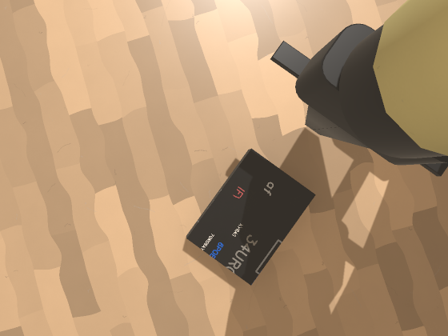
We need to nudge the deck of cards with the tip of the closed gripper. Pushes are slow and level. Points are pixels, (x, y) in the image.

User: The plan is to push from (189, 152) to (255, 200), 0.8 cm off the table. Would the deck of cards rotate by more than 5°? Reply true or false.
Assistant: true
